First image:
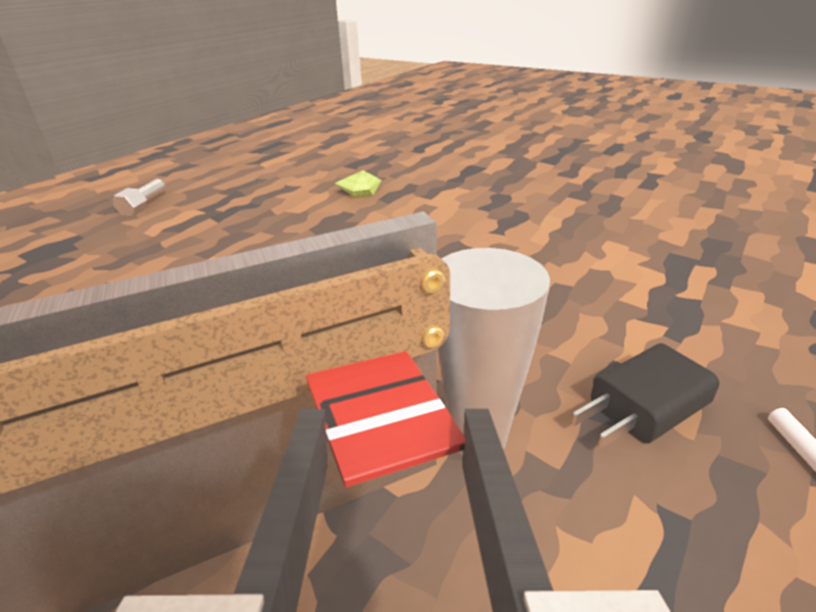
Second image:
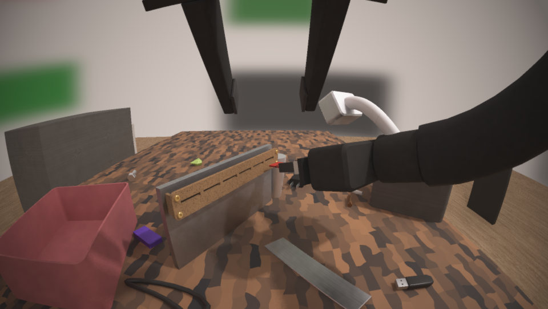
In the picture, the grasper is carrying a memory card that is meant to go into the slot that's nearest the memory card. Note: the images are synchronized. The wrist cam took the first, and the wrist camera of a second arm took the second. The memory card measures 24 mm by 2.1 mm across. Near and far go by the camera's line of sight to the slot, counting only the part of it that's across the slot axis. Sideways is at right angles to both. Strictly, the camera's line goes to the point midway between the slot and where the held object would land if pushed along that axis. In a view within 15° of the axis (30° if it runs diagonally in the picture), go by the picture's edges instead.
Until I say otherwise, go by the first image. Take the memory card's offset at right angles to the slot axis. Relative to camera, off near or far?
Far
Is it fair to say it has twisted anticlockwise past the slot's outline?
No
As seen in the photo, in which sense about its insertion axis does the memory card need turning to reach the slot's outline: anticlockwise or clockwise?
anticlockwise
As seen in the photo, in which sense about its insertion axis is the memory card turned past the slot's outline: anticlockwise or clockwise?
clockwise
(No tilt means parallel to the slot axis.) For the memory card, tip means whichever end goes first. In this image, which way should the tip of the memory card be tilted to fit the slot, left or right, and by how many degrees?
Left, 2.1 degrees
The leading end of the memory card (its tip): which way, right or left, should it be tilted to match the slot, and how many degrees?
Left, 2.1°
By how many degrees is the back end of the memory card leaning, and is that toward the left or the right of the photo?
2.1°, toward the left.
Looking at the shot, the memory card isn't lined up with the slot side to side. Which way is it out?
Left
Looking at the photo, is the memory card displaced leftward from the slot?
Yes
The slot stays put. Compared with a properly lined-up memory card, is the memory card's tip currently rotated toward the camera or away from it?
The tip is rotated 4.4° away from the camera.
